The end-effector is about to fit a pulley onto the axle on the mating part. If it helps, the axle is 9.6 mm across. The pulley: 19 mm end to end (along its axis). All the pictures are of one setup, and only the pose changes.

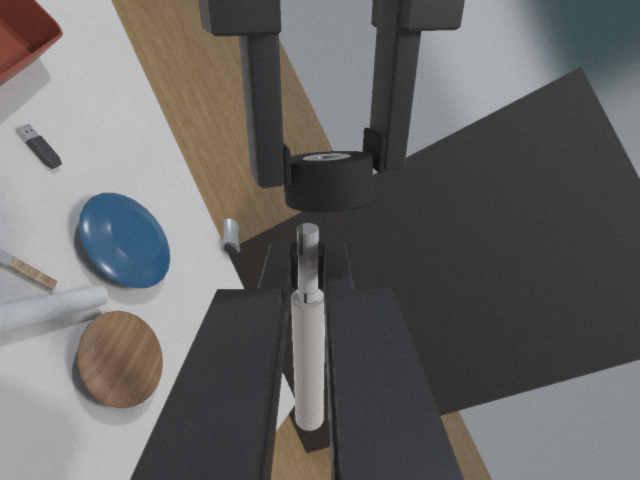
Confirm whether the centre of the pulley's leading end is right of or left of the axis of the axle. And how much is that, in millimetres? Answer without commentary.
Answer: 9.2 mm right

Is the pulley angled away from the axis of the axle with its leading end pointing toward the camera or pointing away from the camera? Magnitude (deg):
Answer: 12 degrees toward
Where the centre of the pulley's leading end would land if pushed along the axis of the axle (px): [328, 229]
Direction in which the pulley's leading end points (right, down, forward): [0.06, 0.95, 0.31]

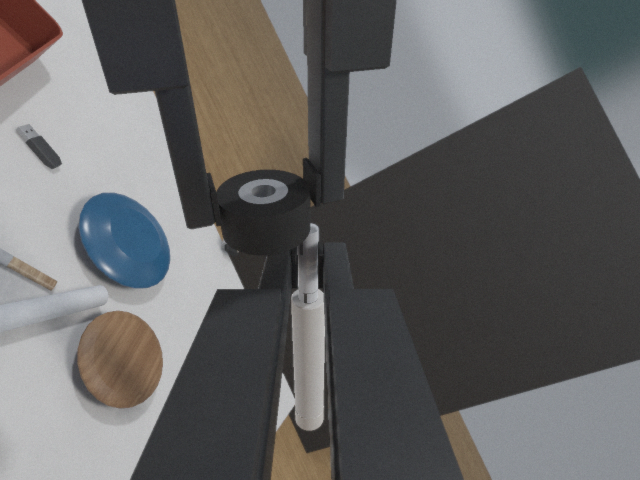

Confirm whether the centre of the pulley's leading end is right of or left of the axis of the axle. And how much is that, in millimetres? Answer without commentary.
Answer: 17.6 mm left

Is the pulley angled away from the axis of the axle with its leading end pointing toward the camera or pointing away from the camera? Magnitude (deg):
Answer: 5 degrees away
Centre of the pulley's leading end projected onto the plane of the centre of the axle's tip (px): [267, 237]
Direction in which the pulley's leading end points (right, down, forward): [0.00, 0.81, 0.58]

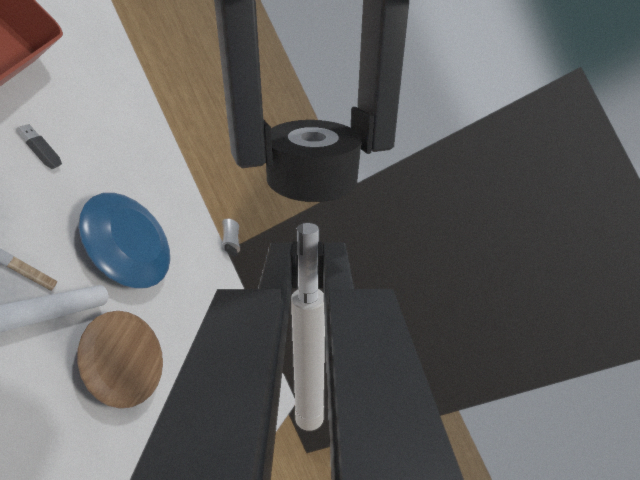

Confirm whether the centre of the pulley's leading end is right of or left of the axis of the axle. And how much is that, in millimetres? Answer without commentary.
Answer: 2.0 mm right

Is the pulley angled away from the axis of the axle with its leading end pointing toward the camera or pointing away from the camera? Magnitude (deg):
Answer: 5 degrees away
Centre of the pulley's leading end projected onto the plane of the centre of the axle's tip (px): [312, 230]
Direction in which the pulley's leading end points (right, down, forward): [-0.03, 0.81, 0.58]

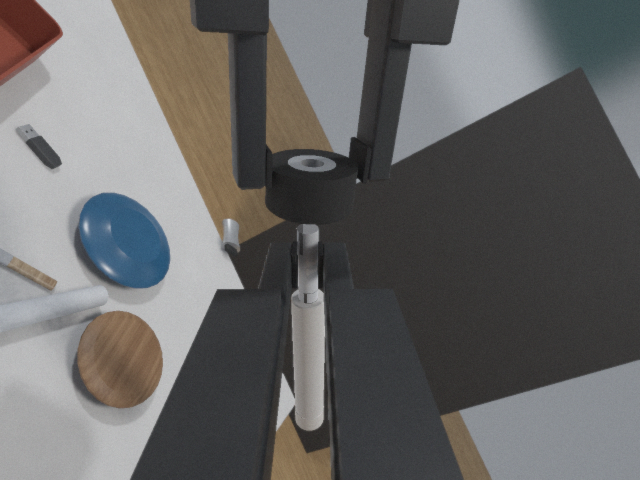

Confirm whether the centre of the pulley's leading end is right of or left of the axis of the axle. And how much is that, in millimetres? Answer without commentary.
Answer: 0.8 mm right

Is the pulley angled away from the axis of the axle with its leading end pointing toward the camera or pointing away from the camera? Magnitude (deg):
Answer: 2 degrees toward
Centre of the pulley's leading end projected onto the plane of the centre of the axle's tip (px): [309, 230]
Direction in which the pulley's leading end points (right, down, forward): [-0.07, 0.87, 0.48]

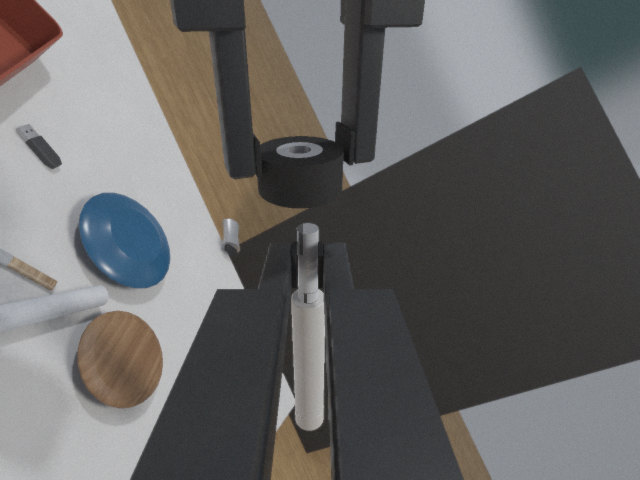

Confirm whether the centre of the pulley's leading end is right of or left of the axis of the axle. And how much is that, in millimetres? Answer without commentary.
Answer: 2.9 mm left

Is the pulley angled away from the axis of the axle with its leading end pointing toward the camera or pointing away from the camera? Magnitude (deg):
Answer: 0 degrees
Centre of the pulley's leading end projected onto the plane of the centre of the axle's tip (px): [301, 219]
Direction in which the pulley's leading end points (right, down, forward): [0.00, 0.86, 0.51]
